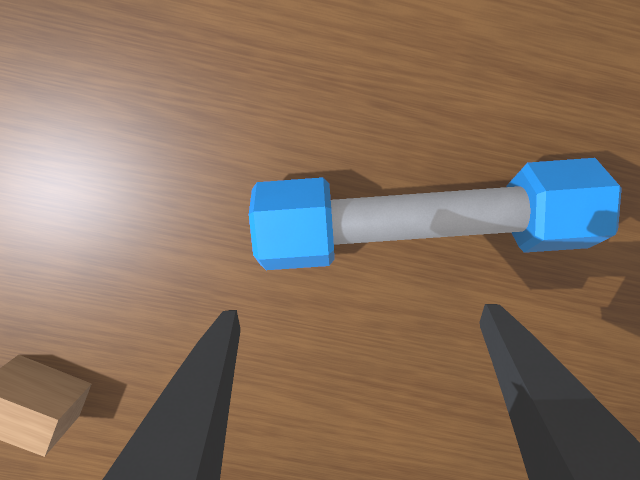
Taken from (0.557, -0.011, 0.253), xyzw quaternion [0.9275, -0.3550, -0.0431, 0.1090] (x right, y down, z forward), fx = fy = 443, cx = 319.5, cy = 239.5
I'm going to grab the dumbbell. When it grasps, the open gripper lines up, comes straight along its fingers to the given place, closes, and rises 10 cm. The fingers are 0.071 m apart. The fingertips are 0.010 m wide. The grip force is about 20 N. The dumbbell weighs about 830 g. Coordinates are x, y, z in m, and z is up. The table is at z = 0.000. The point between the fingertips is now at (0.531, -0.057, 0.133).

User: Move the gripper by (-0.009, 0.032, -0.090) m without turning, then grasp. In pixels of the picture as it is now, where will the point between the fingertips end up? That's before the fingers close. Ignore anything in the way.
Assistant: (287, 205)

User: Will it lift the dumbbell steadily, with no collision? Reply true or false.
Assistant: false

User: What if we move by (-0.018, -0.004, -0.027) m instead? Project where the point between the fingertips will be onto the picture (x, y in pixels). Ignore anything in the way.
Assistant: (323, 325)

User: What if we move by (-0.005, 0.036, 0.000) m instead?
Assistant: (261, 237)

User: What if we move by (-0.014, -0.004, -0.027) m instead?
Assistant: (332, 318)

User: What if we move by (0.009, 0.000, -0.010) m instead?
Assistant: (380, 284)
